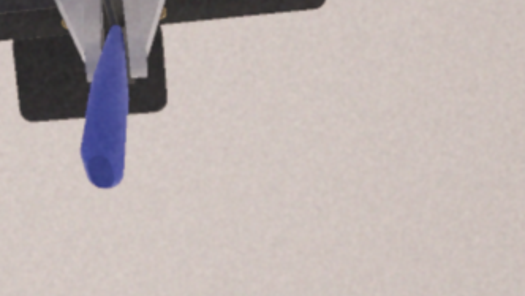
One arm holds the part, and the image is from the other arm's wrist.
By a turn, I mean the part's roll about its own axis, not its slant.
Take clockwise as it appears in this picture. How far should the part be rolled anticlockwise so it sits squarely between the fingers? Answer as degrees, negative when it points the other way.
-10
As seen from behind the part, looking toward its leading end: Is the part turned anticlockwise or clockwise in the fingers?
clockwise
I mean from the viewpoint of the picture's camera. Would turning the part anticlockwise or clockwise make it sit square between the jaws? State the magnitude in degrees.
10° clockwise
